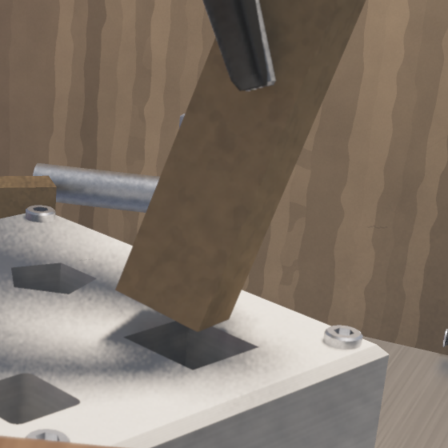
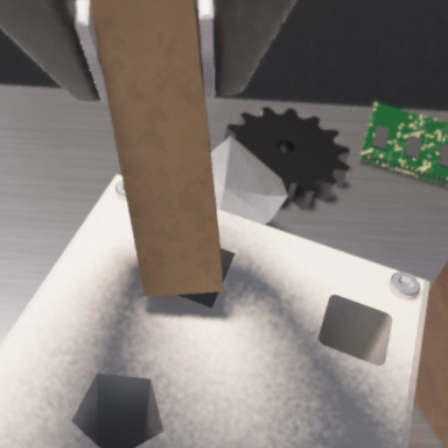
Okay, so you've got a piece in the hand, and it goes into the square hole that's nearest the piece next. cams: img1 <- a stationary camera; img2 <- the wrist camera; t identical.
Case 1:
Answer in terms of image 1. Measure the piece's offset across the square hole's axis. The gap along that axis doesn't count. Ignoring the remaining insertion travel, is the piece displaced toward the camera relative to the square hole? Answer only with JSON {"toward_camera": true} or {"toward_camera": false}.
{"toward_camera": false}

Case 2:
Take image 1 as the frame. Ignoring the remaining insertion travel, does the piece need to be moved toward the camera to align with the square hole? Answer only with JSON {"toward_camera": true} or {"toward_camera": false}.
{"toward_camera": true}

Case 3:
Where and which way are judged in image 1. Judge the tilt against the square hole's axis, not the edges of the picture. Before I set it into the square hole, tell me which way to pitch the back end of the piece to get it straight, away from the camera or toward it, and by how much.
Toward the camera by 6°

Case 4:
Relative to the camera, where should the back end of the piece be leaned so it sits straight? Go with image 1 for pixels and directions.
Toward the camera

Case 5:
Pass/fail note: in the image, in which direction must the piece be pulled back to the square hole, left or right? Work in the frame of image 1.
Right

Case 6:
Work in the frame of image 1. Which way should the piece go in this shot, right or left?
It should go right.

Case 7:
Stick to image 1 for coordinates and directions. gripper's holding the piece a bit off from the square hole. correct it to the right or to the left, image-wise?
to the right

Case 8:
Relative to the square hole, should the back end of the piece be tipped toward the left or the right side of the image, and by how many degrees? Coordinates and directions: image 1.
Toward the left side, 17 degrees

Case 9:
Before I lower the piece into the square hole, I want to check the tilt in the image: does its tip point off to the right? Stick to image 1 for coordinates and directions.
No

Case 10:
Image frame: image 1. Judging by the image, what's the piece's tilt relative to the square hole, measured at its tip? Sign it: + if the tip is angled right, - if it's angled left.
-17°
